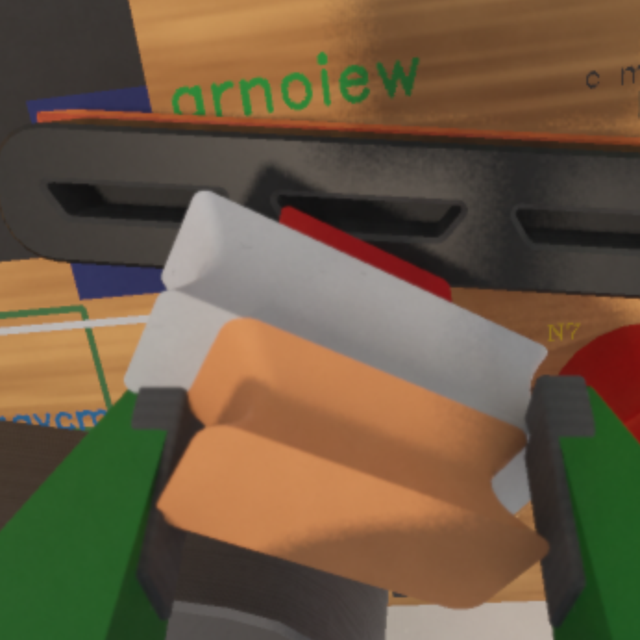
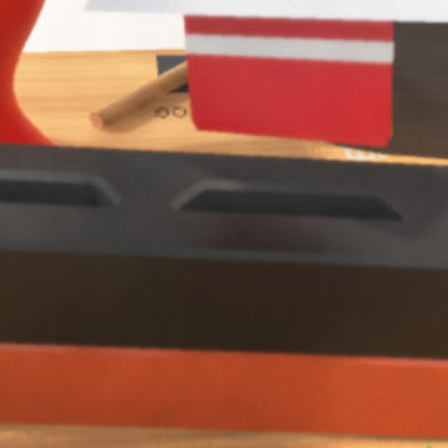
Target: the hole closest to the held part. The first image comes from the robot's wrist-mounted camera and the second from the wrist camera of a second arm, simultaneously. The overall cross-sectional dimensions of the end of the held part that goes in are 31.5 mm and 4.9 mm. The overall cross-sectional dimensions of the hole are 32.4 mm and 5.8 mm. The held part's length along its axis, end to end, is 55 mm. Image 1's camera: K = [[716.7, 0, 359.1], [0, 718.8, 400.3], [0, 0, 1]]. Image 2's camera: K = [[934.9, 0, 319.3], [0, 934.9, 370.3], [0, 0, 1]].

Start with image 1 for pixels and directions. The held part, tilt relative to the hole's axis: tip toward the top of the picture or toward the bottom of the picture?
up

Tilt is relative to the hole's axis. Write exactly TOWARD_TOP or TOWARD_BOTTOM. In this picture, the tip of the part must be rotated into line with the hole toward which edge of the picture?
TOWARD_BOTTOM

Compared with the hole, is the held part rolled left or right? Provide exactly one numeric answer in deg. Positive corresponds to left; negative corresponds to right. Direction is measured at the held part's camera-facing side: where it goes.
-27

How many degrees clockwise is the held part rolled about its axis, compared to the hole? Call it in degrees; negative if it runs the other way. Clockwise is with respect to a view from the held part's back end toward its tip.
27

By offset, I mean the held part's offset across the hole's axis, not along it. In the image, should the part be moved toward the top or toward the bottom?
Top

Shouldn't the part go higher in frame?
Yes

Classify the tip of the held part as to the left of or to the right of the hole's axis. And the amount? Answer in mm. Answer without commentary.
left, 0.1 mm

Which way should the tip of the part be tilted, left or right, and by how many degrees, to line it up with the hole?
Right, 4 degrees
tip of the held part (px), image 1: (363, 255)
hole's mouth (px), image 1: (367, 217)
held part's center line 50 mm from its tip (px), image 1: (358, 493)
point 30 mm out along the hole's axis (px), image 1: (351, 255)
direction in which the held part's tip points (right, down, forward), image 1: [0.02, -0.70, 0.71]
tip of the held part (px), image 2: (293, 135)
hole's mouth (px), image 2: (292, 199)
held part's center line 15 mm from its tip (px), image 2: (290, 23)
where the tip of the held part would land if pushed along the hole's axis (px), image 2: (291, 179)
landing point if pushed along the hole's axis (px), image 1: (367, 246)
